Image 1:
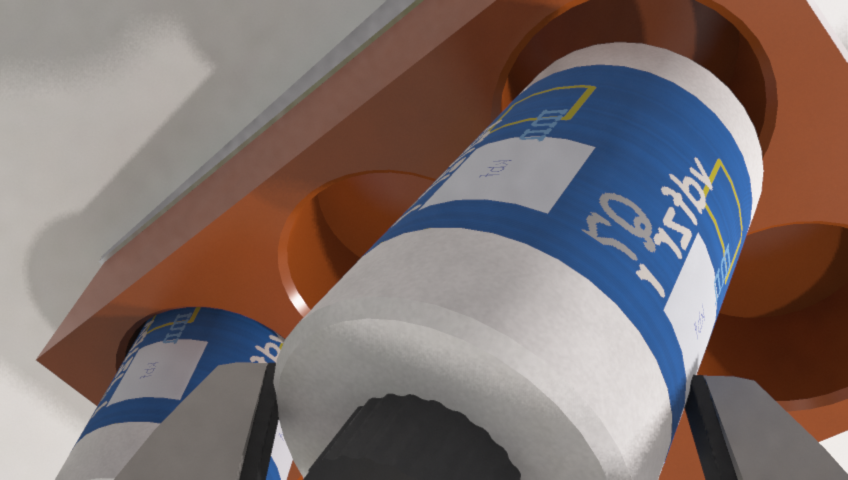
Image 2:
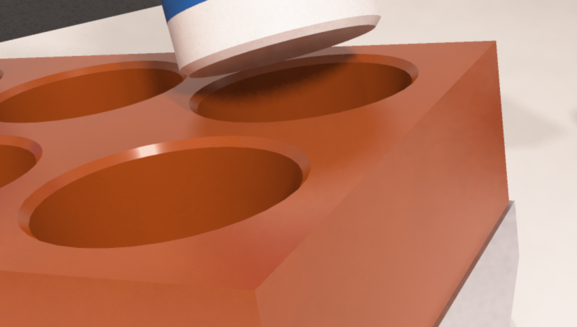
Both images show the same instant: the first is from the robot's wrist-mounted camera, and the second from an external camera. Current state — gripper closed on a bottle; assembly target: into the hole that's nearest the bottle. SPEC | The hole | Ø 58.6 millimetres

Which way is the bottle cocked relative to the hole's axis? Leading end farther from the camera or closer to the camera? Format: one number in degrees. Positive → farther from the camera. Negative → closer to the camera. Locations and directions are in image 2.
-19
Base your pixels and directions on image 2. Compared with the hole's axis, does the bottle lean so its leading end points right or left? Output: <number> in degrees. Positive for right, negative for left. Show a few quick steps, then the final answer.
Leading end at x=282, y=52
10 mm back along its center line: x=272, y=15
If it were straight, that would be at x=276, y=15
The difference has a component of 4.3 px left
At about 3.79 px/mm, that's 4.3 / 3.79 = 1.1 mm
Its rear end leans asin(1.1 / 10) = 6° that way, so its leading end points right
=> 6
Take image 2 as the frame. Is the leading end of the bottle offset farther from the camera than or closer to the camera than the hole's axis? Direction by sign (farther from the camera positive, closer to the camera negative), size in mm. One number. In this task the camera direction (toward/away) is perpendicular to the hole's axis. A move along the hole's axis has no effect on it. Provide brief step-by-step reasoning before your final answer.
Image 2: leading end at x=282, y=52, hole at x=302, y=85
Image 1: leading end at x=630, y=161, hole at x=630, y=121
Let g be the gap along the axis, d the offset away from image 2's camera, and s the offset to the right in image 2
s ≈ -4.2 mm
In image 2 it looks 9.4 mm out along the axis: 0.97 g + 0.26 d = 9.4
In image 1 it looks -1.1 mm across the axis (right is positive): -0.8 d + 0.6 s = -1.1
Solving: g = 10.2 mm, d = -1.8 mm
=> -1.8
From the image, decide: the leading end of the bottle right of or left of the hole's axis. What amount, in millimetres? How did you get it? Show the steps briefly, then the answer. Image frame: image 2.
Leading end at x=282, y=52, hole at x=302, y=85
Gap along the axis ≈ 10.2 mm
Pushed straight in, it lands at x=287, y=89
Its miss has a component of 15.5 px left
Scale that way ≈ 3.71 px/mm
Offset = 15.5 / 3.71 = 4.2 mm
=> 4.2 mm left
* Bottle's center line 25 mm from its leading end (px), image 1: x=595, y=217
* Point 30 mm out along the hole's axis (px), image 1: x=640, y=191
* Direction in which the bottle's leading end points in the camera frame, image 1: [0.45, -0.50, 0.74]
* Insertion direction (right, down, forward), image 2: [0.14, 0.93, 0.33]
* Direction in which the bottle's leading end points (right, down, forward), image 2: [0.26, 0.97, 0.01]
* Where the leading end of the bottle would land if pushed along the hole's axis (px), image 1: x=627, y=139
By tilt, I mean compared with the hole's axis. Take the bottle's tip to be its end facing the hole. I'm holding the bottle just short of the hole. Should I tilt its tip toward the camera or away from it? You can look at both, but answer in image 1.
Toward the camera.
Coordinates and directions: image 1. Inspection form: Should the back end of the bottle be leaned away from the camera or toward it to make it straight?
The back end should be leaned 6° away from the camera.
